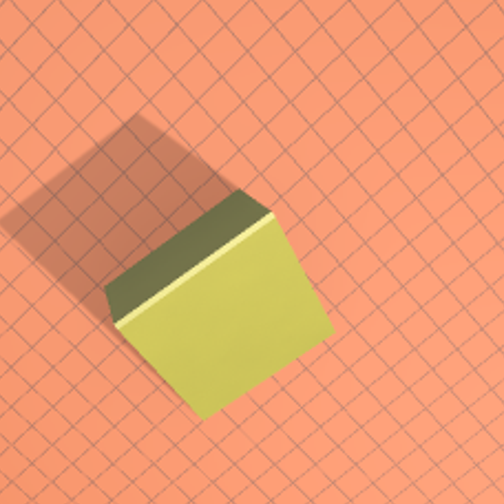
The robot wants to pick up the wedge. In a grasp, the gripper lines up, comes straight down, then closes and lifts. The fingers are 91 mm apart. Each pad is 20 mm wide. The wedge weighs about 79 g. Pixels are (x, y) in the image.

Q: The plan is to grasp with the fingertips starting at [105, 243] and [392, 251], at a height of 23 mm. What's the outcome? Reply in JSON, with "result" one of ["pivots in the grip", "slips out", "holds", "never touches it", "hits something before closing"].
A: {"result": "slips out"}
